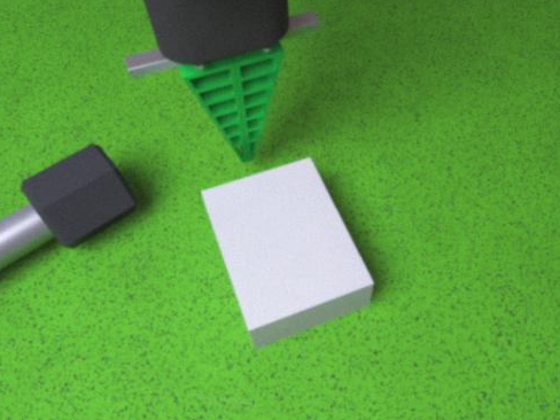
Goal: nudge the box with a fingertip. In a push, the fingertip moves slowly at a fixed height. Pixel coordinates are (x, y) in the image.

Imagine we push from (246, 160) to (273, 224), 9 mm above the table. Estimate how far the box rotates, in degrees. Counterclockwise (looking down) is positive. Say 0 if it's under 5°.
0

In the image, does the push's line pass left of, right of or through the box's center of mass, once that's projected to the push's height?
Through it

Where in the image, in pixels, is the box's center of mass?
(284, 247)
